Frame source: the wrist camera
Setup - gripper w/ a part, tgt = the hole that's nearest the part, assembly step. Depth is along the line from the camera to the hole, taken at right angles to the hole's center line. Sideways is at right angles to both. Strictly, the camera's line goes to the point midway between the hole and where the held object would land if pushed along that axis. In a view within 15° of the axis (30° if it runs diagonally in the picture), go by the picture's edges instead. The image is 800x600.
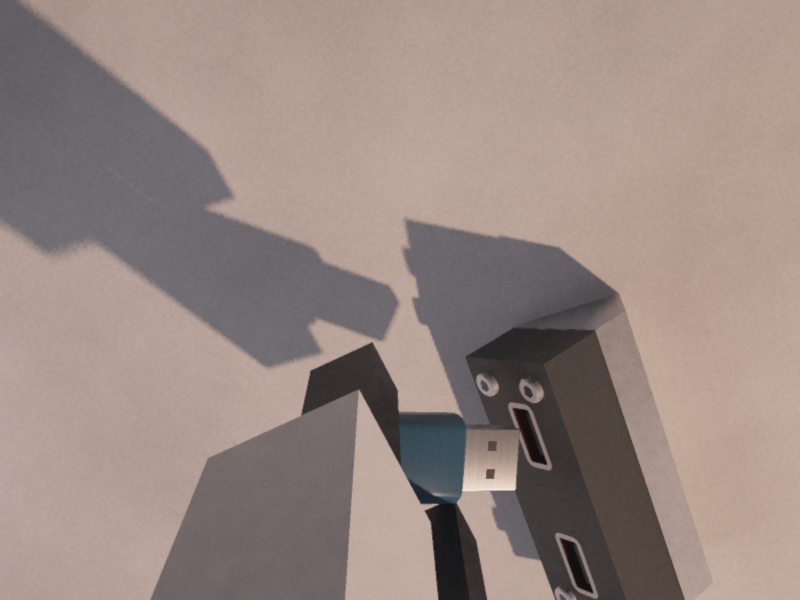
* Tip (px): [513, 457]
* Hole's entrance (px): [529, 436]
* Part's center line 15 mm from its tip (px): [441, 457]
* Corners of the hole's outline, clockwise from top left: [511, 407], [528, 409], [548, 465], [531, 461]
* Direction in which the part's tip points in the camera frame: [0.95, 0.06, 0.32]
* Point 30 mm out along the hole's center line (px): [416, 514]
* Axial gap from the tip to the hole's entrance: 7.7 mm
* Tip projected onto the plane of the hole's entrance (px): [540, 438]
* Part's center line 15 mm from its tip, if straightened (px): [456, 497]

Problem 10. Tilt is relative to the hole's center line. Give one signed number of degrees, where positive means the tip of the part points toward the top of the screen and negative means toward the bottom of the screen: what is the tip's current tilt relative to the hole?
-30

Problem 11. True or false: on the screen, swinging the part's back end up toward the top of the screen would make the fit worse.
True

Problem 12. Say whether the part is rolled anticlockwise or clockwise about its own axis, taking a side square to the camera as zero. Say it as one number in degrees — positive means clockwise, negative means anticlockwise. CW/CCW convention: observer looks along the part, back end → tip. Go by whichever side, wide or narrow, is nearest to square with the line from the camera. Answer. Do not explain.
12

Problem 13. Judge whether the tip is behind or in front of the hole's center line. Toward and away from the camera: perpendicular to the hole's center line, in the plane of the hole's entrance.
In front

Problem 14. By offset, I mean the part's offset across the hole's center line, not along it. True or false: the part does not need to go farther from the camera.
False
